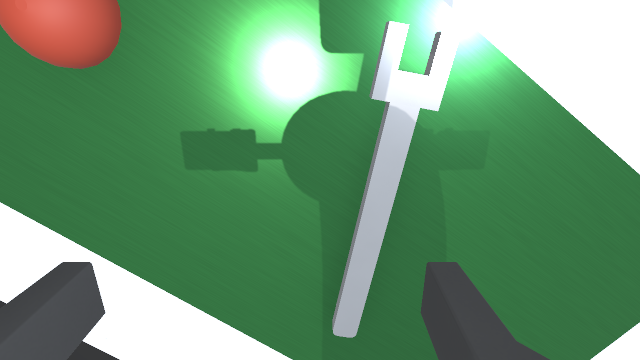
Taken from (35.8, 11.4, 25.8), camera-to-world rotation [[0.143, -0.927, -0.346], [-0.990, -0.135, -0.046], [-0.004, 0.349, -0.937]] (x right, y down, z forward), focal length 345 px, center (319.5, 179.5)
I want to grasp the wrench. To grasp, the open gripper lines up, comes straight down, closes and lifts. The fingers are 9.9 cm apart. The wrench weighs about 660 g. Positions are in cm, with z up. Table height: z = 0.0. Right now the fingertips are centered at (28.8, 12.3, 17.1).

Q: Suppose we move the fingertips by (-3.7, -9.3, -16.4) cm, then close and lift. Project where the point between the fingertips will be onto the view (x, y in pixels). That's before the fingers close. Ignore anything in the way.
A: (407, 208)

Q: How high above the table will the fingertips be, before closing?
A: 0.7 cm

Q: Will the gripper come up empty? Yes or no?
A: No
